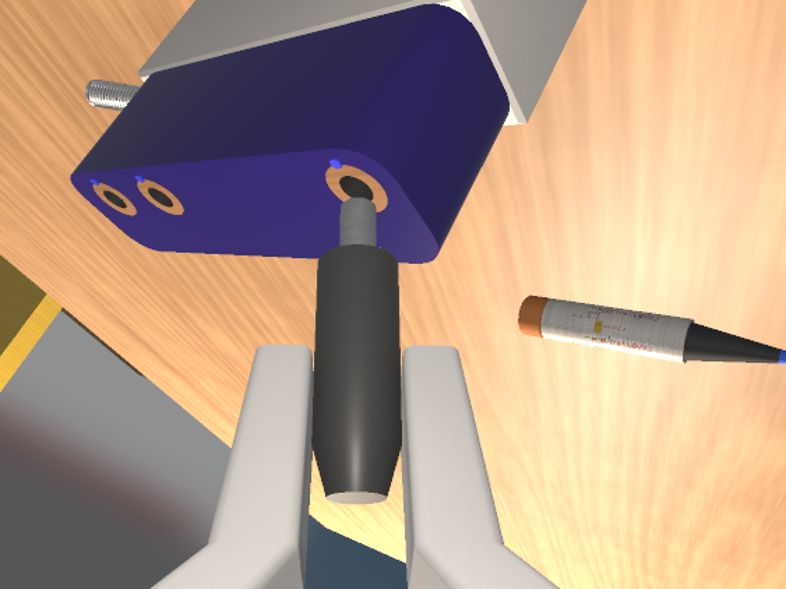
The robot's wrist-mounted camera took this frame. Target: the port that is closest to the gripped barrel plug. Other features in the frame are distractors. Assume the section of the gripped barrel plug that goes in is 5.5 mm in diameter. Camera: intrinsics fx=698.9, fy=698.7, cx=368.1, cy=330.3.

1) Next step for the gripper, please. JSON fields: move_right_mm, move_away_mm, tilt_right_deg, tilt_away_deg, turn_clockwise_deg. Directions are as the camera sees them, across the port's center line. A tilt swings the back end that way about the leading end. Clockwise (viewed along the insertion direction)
{"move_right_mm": -1.4, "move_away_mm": 0.4, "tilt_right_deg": -24, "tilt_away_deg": 9, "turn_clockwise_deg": 0}
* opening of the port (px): (356, 189)
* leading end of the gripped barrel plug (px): (358, 204)
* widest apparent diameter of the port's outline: 38 px
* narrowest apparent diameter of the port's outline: 20 px
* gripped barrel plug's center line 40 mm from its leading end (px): (356, 459)
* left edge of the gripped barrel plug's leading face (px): (346, 201)
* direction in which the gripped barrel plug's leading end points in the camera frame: [0.00, -0.91, 0.42]
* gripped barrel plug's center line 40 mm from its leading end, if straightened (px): (226, 431)
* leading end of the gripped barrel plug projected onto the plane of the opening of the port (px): (364, 192)
